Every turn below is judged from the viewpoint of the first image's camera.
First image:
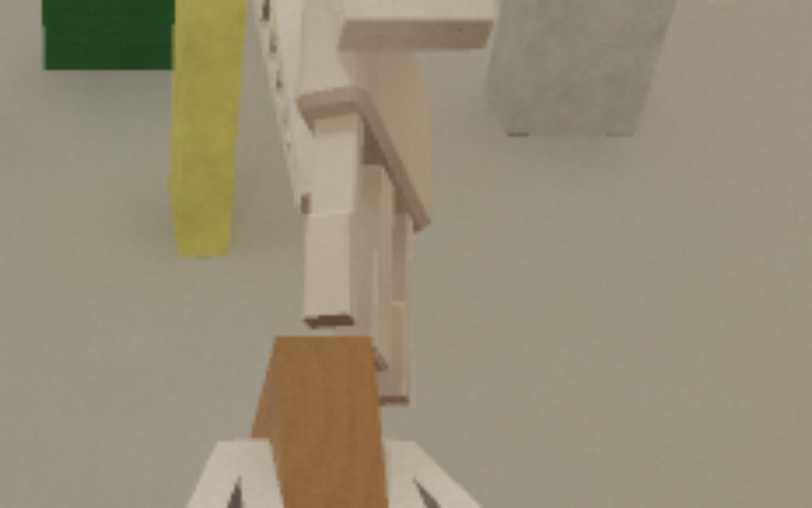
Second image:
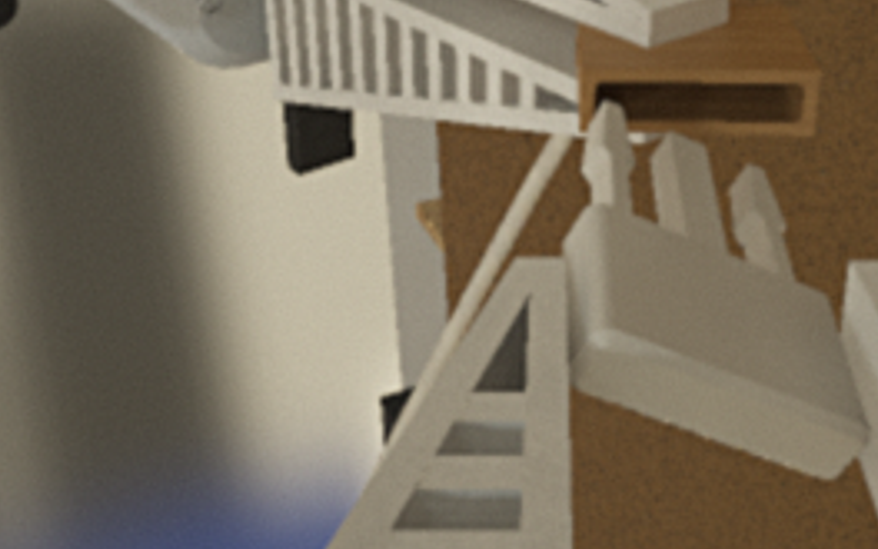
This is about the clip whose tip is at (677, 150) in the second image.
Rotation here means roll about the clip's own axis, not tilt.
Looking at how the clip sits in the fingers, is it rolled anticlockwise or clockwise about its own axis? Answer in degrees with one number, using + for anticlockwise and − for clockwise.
26

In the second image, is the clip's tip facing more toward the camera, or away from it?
Away

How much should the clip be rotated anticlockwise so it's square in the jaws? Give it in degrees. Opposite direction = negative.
-26
